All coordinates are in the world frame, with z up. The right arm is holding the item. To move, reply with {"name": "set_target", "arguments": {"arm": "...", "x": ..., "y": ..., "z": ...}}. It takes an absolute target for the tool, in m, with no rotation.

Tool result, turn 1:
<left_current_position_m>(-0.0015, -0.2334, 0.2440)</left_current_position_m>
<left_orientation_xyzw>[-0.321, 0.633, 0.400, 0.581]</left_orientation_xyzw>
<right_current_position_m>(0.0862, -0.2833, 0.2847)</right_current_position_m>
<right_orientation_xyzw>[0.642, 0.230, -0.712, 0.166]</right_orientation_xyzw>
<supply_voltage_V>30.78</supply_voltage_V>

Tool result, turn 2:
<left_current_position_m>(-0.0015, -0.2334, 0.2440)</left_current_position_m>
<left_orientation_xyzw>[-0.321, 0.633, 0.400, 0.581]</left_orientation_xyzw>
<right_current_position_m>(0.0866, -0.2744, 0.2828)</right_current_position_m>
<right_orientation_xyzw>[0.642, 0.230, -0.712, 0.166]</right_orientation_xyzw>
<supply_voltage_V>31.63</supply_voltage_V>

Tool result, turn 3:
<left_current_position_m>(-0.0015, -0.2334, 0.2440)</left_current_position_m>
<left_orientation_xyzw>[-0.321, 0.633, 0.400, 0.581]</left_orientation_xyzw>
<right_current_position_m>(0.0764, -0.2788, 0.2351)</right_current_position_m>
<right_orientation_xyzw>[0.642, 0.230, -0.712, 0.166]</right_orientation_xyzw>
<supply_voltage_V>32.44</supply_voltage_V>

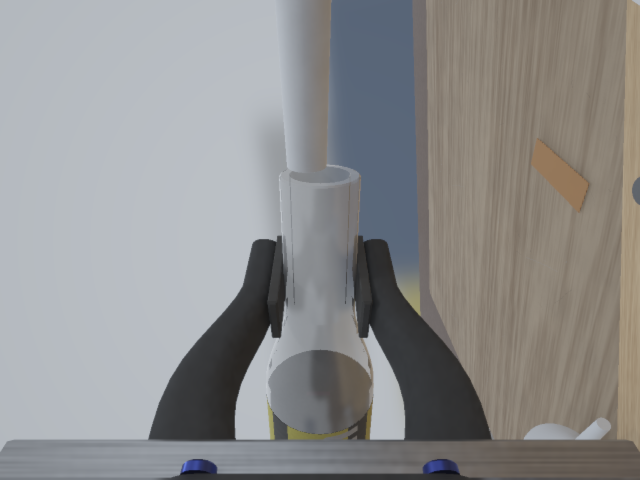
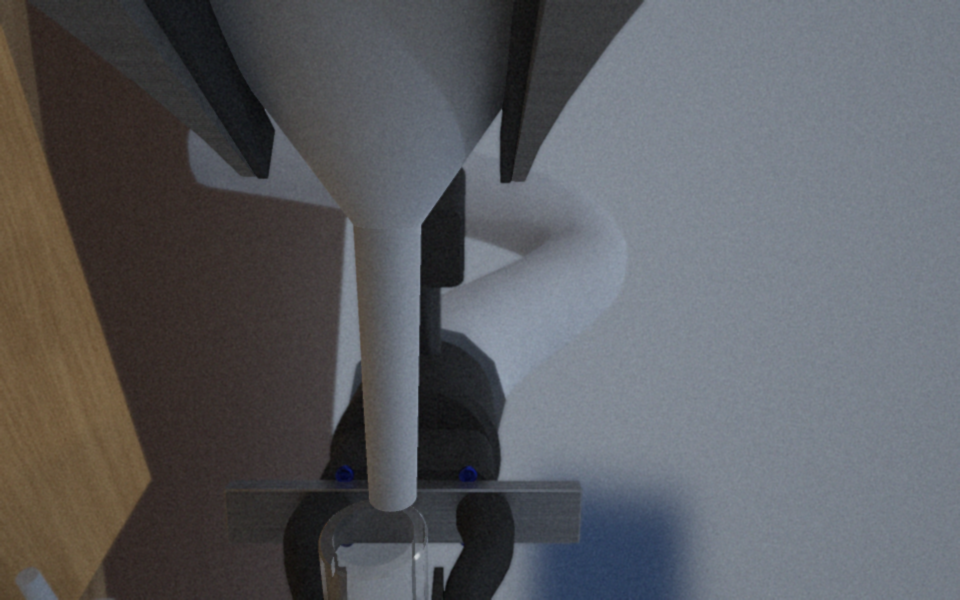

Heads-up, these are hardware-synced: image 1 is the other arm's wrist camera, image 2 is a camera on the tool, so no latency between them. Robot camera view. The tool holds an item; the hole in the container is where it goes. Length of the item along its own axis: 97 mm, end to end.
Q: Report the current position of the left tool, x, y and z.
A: (-0.0015, -0.2334, 0.2440)
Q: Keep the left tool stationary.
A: {"name": "set_target", "arguments": {"arm": "left", "x": -0.0015, "y": -0.2334, "z": 0.2440}}
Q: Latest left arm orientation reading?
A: [-0.321, 0.633, 0.400, 0.581]
